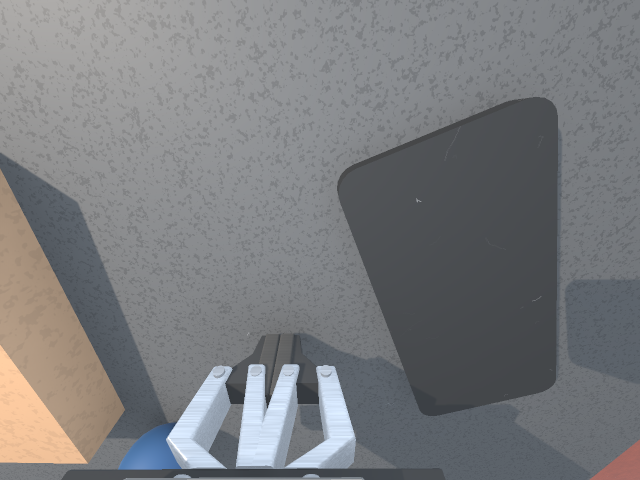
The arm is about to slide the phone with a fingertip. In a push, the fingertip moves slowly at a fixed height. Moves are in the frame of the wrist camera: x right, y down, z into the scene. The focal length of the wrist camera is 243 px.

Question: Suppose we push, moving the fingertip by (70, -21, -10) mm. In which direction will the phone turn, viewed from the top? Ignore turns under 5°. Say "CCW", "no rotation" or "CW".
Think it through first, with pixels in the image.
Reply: The push goes from (281, 345) to (430, 309).
In the image, it goes mostly right.
The center of mass is at (462, 300).
The push's line passes through the center of mass.
Pushing right, through the center of mass, slides it with almost no turn.
Answer: no rotation
